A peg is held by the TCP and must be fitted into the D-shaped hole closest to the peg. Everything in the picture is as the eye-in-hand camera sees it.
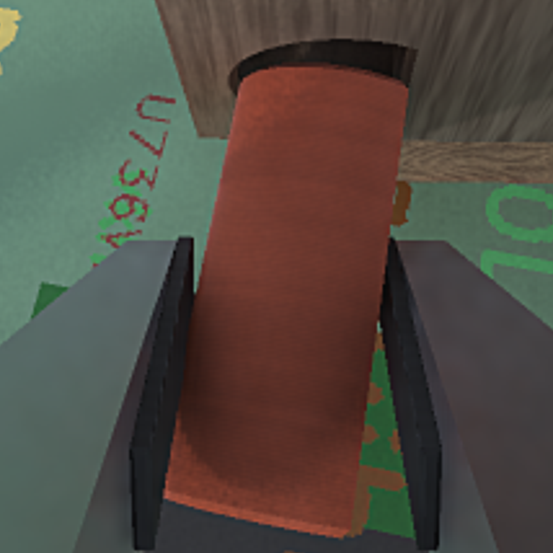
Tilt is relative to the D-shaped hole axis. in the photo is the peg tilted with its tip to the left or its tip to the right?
right
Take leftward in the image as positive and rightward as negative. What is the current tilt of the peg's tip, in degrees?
-9.2°
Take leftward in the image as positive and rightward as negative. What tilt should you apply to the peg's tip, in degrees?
9.2°
